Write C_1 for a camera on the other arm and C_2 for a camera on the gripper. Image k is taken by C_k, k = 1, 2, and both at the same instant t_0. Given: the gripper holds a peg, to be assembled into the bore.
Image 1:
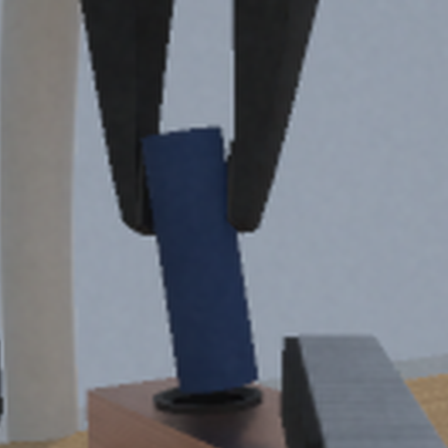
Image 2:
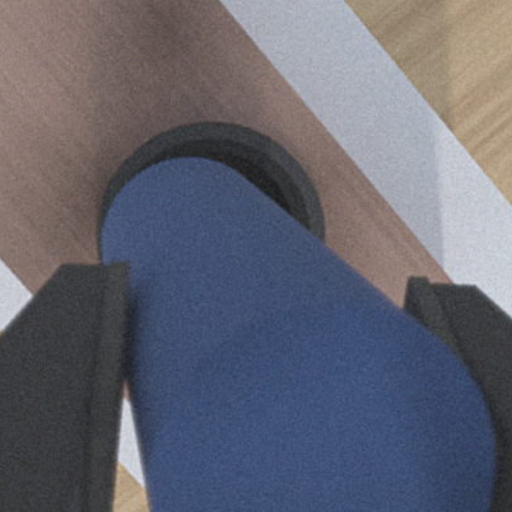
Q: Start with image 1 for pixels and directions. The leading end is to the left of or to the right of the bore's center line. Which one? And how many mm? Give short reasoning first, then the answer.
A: Leading end at (218,383), bore at (208,394)
Gap along the axis ≈ 3.2 mm
Pushed straight in, it lands at (219,394)
Its miss has a component of 11.0 px right
Scale that way ≈ 3.53 px/mm
Offset = 11.0 / 3.53 = 3.1 mm
Answer: 3.1 mm right
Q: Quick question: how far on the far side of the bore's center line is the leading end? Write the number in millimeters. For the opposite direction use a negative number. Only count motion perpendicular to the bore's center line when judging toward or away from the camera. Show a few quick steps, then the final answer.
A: Image 1: leading end at (218,383), bore at (208,394)
Image 2: leading end at (188,242), bore at (211,237)
Let g be the gap along the axis, d the offset away from image 1's camera, and s the offset to the right in image 1
s ≈ 3.1 mm
In image 1 it looks 3.0 mm out along the axis: 0.98 g + 0.21 d = 3.0
In image 2 it looks 0.0 mm out along the axis: 0.21 g + 0.98 d + 0.01 s = 0.0
Solving: g = 3.2 mm, d = -0.7 mm
Answer: -0.7
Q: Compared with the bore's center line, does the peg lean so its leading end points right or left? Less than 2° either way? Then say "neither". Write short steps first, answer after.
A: Leading end at (218,383)
50 mm back along its center line: (192,209)
If it were straight, that would be at (210,208)
The difference has a component of 17.7 px left
At about 3.56 px/mm, that's 17.7 / 3.56 = 5.0 mm
Its back end leans asin(5.0 / 50) = 6° that way, so its leading end points right
Answer: right
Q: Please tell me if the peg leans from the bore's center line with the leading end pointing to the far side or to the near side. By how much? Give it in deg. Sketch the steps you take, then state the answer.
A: If it were straight, the peg would be seen about 79° from end-on
It's seen about 80° from end-on
Its back end leans 80 - 79 = 1° to the far side, so its leading end points to the near side
Answer: 1° to the near side
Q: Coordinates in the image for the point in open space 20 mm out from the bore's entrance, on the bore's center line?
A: (205,324)
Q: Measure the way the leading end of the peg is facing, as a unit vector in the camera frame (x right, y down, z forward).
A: [0.15, 0.99, 0.03]
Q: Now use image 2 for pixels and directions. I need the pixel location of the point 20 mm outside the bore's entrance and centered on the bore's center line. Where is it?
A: (218,273)
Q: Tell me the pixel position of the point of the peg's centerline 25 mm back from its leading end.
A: (216,290)
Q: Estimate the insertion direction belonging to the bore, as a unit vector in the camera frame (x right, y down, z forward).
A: [-0.04, -0.11, 0.99]
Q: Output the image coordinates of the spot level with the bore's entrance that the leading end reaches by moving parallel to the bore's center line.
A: (187,237)
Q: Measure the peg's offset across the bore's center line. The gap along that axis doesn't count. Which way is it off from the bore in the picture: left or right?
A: Left
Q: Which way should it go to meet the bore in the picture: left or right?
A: Right
